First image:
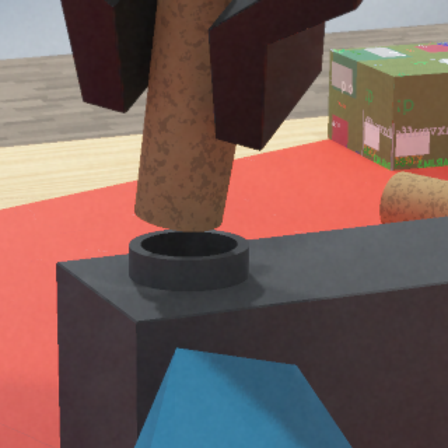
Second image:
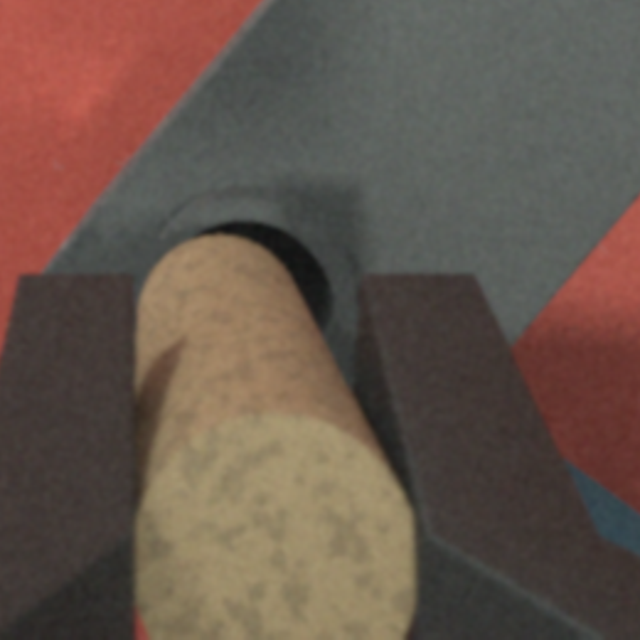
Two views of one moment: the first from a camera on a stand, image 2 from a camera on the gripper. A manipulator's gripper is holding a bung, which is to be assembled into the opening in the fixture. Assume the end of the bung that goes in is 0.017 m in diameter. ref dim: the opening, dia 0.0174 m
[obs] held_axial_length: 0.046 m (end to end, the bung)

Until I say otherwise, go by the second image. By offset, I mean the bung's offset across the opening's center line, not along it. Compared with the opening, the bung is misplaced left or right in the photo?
Left
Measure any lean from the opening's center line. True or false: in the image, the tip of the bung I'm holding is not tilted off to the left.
False
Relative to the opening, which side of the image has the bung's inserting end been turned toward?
Left
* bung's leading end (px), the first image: [178, 216]
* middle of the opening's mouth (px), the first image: [189, 243]
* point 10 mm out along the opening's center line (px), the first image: [189, 189]
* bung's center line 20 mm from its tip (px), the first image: [194, 108]
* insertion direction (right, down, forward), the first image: [0.02, 0.94, 0.35]
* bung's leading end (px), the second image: [219, 320]
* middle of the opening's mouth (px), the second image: [247, 309]
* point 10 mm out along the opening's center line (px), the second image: [240, 343]
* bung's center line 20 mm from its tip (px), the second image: [238, 401]
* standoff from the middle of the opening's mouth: 5 mm
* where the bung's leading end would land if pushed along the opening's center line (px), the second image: [223, 304]
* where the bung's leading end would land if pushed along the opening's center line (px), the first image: [178, 242]
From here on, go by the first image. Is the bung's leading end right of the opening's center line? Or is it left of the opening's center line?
left
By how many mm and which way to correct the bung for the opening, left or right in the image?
2 mm right
